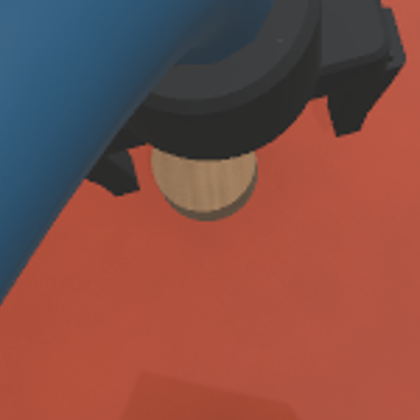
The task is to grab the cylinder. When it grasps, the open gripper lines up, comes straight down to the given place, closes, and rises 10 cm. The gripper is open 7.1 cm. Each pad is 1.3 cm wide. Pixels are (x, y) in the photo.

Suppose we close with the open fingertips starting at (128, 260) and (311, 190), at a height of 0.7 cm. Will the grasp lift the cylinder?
No.
